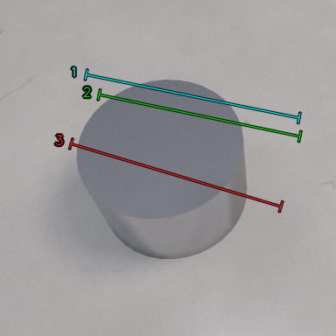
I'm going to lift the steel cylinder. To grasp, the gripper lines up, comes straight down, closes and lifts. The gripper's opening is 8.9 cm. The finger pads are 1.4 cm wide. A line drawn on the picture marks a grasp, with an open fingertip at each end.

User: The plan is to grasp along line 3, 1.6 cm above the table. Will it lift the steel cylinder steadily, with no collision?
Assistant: Yes.
